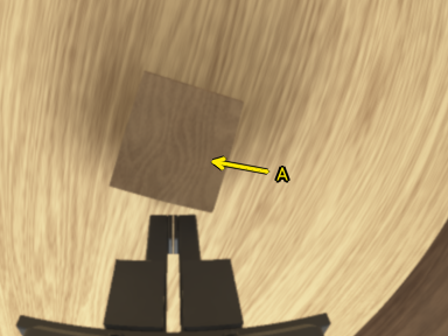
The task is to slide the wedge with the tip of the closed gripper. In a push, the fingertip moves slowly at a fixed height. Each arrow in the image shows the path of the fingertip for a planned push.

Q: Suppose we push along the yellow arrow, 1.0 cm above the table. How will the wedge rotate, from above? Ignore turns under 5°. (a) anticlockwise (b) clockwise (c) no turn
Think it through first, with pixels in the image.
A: The push goes from (266, 171) to (213, 161).
In the image, it goes mostly left.
The center of mass is at (174, 151).
The push's line passes through the center of mass.
Pushing left, through the center of mass, slides it with almost no turn.
Answer: c
